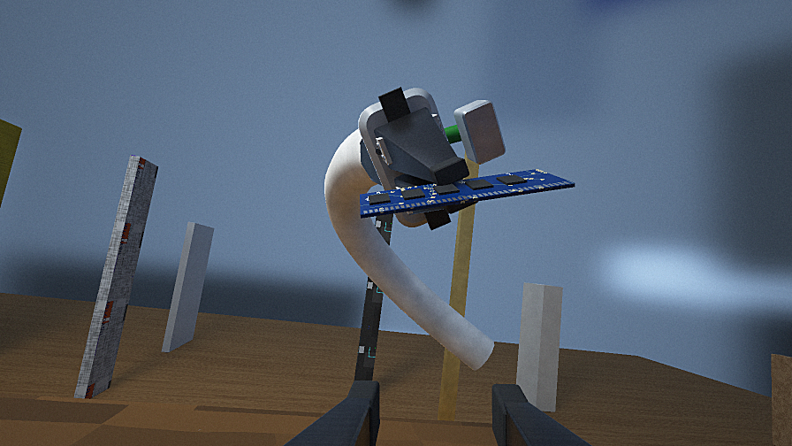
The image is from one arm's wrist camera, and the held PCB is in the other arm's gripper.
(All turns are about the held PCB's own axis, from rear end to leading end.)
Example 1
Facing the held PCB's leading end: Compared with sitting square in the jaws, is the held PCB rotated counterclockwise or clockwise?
Clockwise
